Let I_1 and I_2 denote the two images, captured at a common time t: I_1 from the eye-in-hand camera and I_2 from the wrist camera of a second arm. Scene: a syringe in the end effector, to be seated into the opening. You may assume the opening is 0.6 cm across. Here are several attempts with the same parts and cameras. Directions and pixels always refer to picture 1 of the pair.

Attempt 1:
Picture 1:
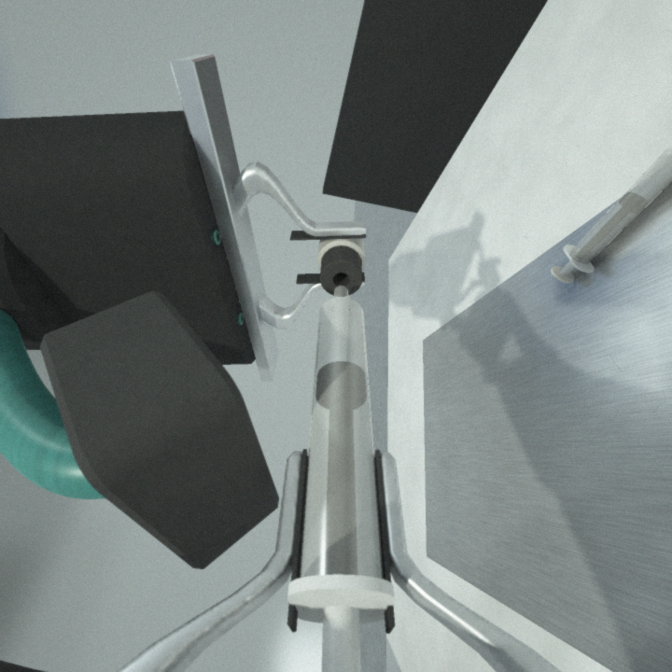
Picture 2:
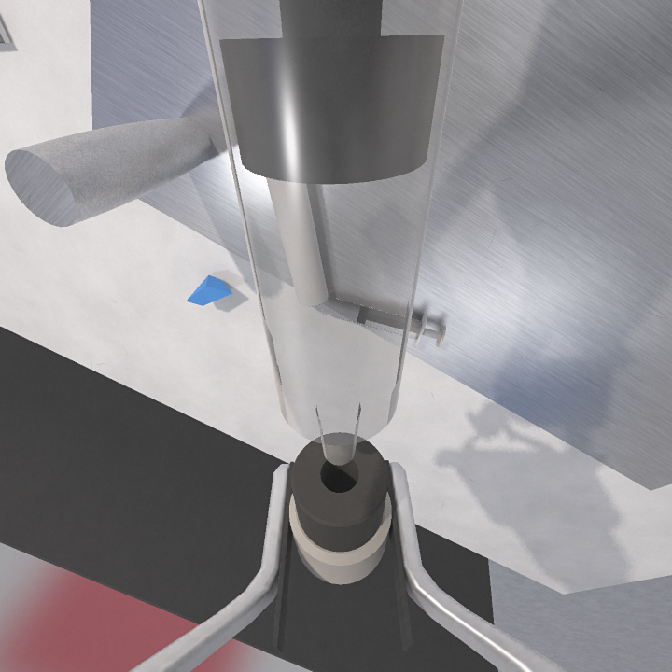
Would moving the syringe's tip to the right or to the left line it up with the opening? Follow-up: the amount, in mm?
0.0 mm
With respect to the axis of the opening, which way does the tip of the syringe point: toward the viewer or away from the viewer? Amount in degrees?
0 degrees
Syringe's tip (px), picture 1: [341, 291]
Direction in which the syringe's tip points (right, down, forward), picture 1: [0.01, -0.68, 0.73]

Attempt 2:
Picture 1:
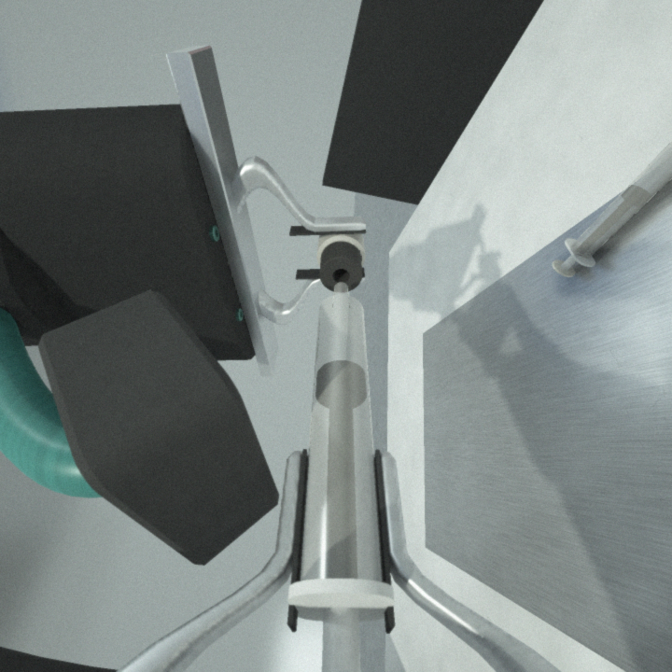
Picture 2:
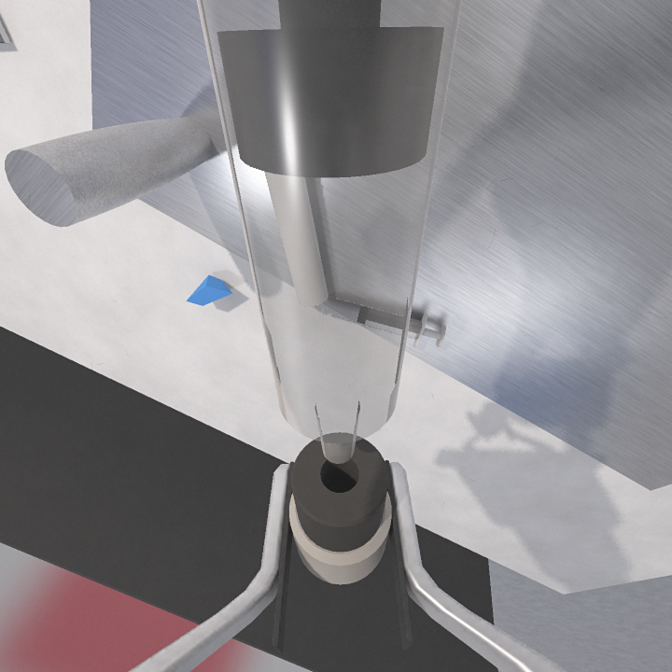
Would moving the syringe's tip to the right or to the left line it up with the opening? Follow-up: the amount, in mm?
Left, 0.1 mm
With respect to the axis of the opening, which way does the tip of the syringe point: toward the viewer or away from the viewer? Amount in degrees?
0 degrees
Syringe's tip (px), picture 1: [341, 287]
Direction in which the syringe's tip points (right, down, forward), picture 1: [0.01, -0.70, 0.72]
